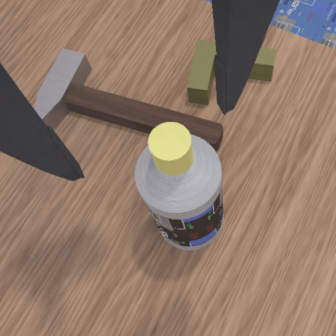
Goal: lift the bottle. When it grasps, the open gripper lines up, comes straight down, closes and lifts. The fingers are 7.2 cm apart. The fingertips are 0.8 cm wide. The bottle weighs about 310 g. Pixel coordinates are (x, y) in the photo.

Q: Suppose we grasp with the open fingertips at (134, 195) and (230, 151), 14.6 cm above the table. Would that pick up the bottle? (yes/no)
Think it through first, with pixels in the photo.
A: Way in: clear.
The fingers overlap it by 2.1 cm from their tips.
They meet a corner or a slope.
That's too steep for friction to hold.
Answer: no
